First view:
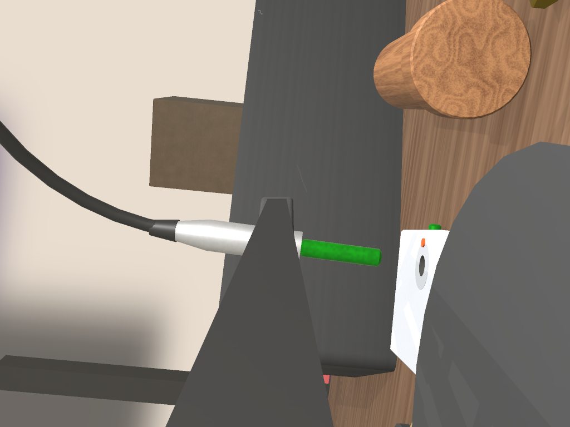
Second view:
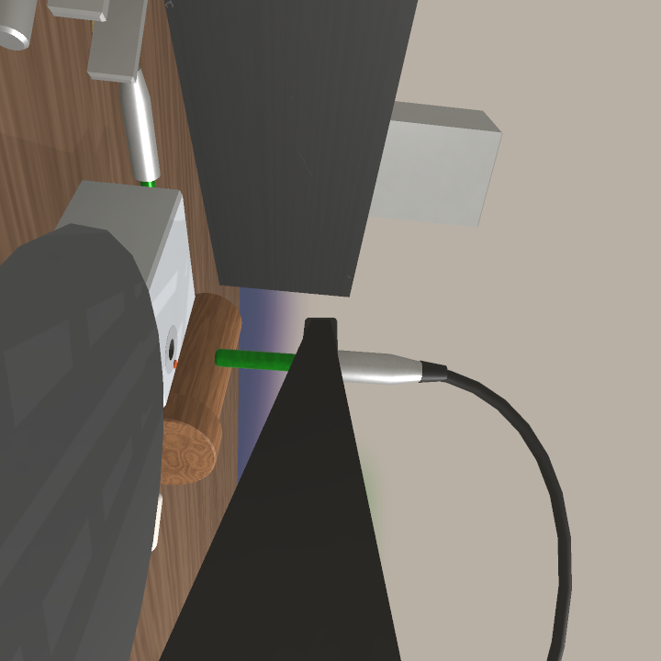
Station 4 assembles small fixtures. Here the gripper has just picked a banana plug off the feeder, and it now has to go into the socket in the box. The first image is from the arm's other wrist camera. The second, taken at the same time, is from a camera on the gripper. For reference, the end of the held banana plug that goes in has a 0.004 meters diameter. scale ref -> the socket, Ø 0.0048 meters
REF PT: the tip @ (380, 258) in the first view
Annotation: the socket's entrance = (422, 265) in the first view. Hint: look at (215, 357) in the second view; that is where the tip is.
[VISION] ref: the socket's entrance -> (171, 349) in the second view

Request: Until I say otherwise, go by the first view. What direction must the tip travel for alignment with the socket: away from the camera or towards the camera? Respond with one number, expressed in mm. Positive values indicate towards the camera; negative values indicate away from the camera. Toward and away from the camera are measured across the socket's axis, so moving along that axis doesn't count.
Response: 0
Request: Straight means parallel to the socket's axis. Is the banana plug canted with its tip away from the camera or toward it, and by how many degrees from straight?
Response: Tip toward the camera, 3°
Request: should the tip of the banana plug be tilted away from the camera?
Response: yes
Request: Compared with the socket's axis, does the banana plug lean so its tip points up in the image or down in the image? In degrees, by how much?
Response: down, 2°
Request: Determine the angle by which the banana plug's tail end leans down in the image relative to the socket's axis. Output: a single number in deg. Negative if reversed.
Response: -2
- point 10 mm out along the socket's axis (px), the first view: (377, 261)
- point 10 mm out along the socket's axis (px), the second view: (217, 353)
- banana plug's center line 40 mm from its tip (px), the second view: (394, 369)
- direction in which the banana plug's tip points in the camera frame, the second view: [-0.99, -0.07, -0.11]
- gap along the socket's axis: 10 mm
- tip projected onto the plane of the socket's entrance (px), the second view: (171, 353)
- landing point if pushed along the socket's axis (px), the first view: (422, 262)
